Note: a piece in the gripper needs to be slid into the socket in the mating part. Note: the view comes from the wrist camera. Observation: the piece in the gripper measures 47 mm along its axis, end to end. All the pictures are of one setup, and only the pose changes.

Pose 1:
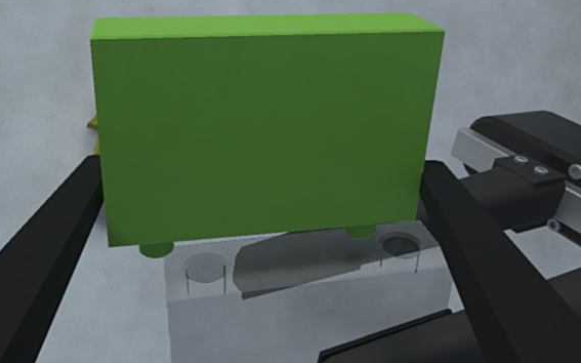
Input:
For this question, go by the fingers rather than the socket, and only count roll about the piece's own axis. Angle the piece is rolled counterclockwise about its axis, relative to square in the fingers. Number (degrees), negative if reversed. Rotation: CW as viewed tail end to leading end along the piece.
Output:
+12.3
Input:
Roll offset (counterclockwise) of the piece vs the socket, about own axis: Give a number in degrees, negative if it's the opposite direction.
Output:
-0.2
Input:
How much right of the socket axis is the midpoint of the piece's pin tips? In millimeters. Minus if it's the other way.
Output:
-9.9
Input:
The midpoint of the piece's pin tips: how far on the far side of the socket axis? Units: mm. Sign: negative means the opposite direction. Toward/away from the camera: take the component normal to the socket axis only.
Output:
-1.5
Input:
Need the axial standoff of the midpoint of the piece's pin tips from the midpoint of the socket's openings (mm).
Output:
4.3

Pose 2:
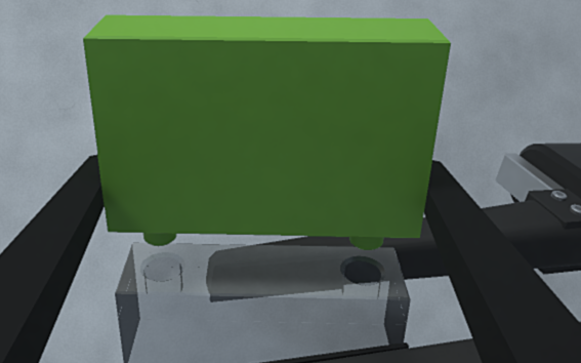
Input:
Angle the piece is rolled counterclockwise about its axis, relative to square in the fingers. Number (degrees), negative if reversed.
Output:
0.0
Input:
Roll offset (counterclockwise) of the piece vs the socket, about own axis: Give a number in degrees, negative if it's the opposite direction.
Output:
0.0
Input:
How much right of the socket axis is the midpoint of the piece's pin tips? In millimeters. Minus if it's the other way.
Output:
0.0
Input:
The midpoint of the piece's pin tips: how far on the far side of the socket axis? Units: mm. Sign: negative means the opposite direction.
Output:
0.0
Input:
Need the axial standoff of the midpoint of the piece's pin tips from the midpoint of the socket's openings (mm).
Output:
7.7

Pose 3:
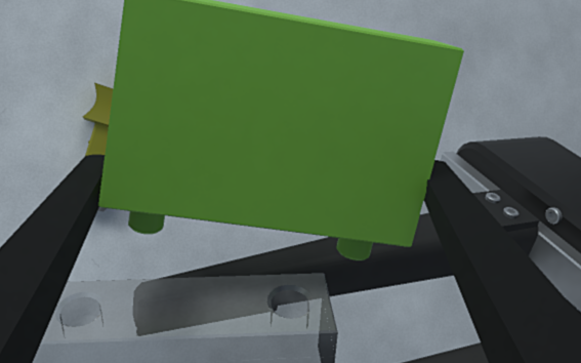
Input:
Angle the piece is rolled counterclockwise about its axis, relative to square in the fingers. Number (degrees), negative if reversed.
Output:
+6.8
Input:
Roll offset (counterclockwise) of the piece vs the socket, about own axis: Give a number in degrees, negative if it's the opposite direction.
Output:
+1.0
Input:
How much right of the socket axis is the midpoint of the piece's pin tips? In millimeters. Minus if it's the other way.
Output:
+14.0
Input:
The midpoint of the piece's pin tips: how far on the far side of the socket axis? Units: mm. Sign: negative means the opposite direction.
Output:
+4.6
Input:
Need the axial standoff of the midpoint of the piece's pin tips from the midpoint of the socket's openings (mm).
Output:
12.6

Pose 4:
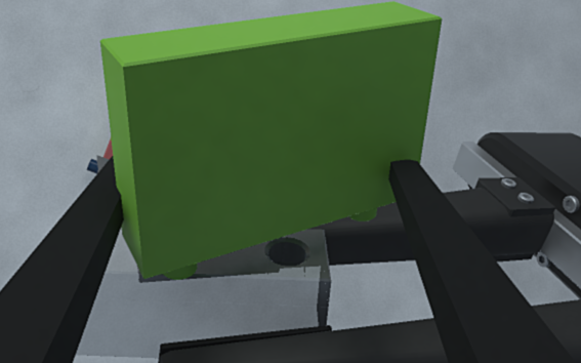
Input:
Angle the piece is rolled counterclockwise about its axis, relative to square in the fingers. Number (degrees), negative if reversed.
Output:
+28.1
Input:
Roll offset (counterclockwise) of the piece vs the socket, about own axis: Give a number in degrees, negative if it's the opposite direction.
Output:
+28.1
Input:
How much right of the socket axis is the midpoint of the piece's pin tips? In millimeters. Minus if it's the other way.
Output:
+19.6
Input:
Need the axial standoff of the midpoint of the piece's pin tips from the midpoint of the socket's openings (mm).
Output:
2.3

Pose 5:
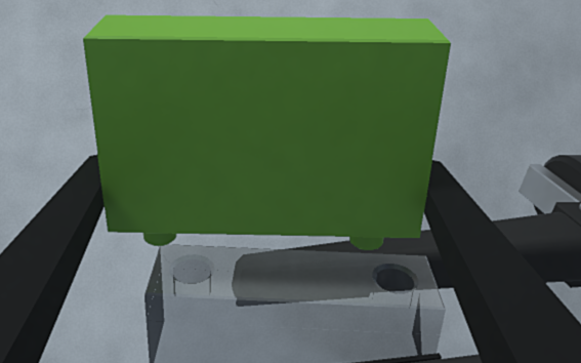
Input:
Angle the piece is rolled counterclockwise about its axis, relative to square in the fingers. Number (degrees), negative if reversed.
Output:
0.0
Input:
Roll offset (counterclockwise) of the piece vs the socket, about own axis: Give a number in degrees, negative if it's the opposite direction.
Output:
+1.1
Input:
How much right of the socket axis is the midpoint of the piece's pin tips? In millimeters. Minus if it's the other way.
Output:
-6.9
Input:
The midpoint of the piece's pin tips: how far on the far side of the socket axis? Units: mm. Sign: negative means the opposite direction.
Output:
+1.5
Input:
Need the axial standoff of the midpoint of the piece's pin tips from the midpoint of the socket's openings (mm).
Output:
7.2

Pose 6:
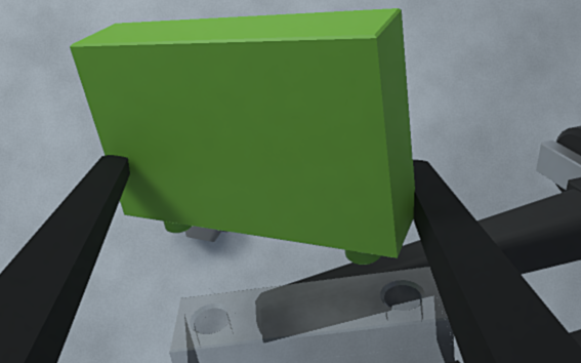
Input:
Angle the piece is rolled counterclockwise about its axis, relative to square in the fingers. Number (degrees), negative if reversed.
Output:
-26.0
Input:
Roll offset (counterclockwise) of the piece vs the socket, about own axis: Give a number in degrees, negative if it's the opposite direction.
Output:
-25.9
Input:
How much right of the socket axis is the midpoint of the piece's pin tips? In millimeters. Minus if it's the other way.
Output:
-5.9
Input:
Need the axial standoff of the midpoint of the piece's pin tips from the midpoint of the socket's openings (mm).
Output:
20.1

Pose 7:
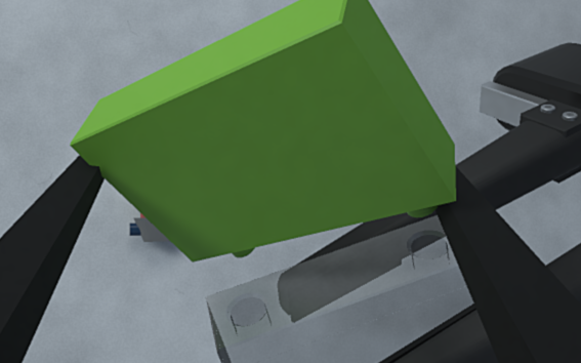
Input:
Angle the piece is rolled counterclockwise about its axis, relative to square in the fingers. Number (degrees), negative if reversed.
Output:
-14.8
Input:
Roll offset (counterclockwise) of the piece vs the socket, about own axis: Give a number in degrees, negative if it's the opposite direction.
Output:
-31.1
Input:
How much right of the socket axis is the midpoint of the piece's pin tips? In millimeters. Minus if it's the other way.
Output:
-0.1
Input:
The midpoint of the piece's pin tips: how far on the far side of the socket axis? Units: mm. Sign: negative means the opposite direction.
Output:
0.0
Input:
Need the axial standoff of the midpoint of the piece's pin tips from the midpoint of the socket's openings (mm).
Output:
14.3
